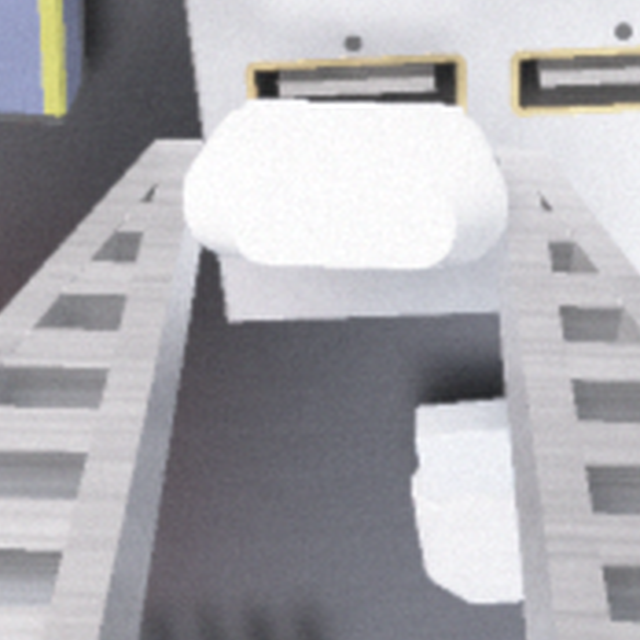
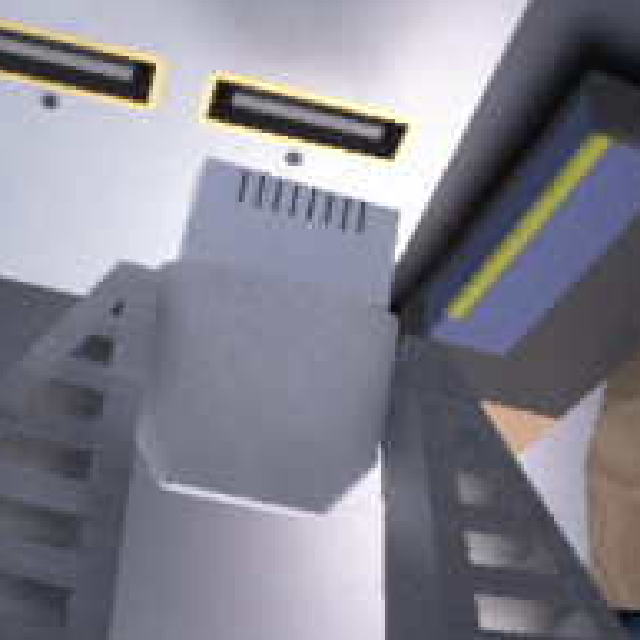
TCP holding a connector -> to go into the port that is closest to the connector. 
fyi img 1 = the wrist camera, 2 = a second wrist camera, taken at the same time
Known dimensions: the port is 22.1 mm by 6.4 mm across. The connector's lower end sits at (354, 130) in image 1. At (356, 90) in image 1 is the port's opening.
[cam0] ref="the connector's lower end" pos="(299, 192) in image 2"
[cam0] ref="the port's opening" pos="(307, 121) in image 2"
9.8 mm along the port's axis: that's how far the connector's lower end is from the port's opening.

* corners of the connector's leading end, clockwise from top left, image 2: (207, 155), (402, 209), (383, 225), (196, 174)
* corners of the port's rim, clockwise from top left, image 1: (253, 69), (457, 60), (458, 111), (258, 120)
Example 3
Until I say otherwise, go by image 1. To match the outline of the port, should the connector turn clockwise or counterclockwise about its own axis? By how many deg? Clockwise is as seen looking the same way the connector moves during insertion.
counterclockwise, 4°
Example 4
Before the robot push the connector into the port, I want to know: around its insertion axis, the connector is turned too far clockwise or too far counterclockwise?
Too far clockwise
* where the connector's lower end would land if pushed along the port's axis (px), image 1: (356, 81)
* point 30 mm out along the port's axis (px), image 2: (287, 343)
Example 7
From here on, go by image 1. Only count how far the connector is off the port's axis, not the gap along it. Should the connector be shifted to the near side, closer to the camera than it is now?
No
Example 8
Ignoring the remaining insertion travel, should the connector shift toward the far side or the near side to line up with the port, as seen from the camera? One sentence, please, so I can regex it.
It should shift toward the far side.
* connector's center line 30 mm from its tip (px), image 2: (246, 472)
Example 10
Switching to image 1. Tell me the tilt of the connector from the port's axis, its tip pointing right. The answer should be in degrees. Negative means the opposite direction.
1
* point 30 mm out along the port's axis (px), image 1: (349, 271)
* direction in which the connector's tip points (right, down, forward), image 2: [0.17, -0.88, 0.45]
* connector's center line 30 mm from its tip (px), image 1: (344, 214)
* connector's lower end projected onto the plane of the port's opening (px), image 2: (304, 128)
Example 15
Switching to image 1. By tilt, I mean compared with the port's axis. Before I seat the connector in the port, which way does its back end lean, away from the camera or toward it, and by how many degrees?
Toward the camera, by 21 degrees.
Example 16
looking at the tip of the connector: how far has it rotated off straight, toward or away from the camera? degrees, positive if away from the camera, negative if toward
+21°
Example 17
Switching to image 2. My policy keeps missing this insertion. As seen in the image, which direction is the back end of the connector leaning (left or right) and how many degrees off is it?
Left, 5 degrees
